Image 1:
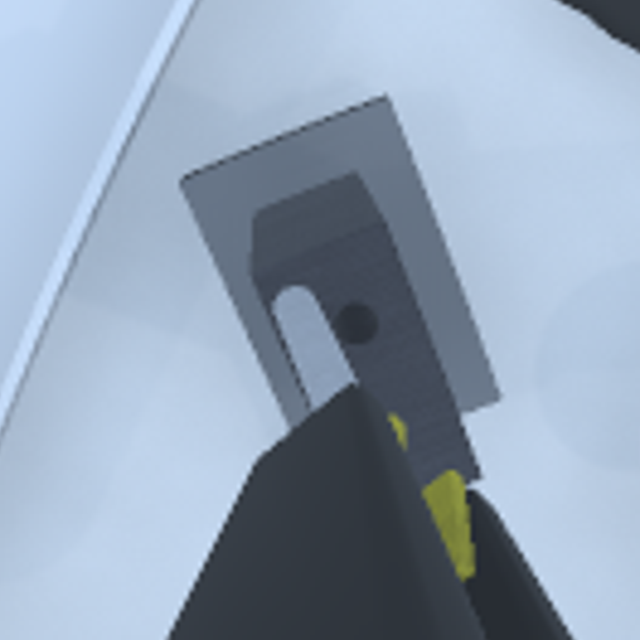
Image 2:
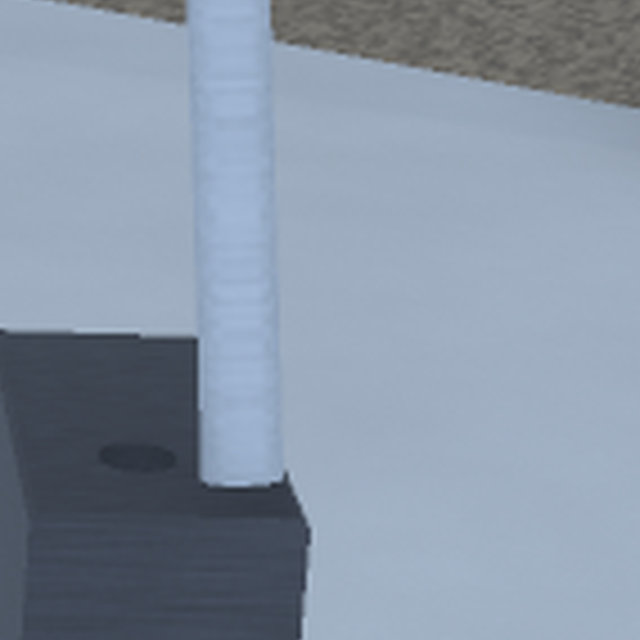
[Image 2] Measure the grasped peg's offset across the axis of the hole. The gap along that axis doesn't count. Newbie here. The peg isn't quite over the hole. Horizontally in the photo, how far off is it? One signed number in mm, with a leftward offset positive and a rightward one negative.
-7.7 mm
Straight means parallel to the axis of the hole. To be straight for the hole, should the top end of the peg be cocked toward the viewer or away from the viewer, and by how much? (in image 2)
Toward the viewer, 11°
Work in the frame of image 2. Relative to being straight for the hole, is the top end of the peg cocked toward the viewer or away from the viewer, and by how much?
Away from the viewer, 11°
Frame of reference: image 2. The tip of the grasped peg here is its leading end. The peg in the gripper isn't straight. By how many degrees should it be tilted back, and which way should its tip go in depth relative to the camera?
11°, tip away from the camera
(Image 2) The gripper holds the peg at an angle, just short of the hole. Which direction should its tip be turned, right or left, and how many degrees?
Left, 6 degrees
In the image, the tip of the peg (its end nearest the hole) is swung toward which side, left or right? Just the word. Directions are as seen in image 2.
right
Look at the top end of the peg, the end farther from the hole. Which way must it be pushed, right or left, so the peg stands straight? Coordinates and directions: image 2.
Right
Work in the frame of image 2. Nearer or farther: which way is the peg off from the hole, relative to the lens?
Nearer
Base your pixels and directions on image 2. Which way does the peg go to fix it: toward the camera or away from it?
Away from the camera, 4.8 mm.
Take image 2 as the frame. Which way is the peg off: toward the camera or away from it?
Toward the camera, 4.8 mm.
